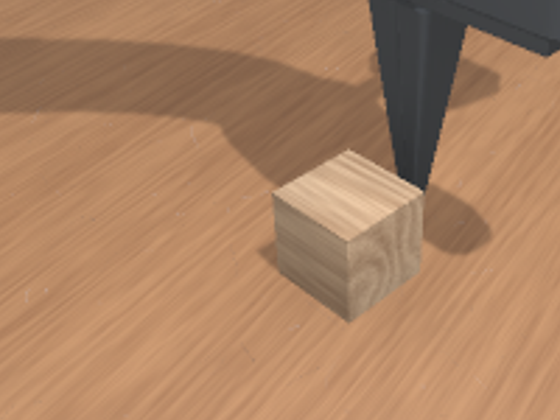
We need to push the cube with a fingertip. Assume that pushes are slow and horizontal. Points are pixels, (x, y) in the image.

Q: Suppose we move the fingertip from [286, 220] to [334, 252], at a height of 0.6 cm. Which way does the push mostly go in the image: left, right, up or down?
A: right

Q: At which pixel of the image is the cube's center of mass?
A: [348, 233]

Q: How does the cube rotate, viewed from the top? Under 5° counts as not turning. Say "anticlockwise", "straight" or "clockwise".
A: straight
